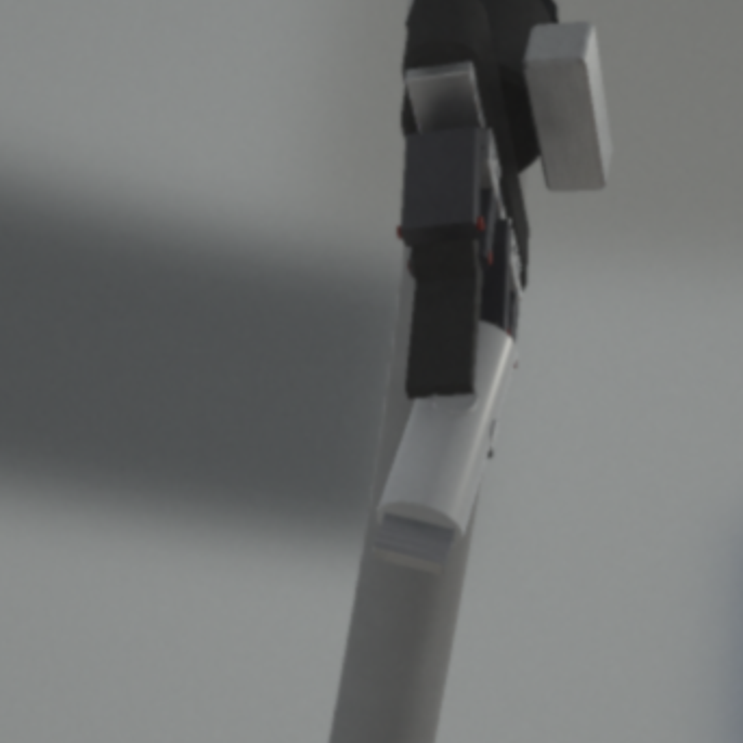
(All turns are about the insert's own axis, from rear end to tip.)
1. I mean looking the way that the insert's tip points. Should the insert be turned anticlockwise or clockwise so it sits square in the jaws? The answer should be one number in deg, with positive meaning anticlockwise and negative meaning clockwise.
-14
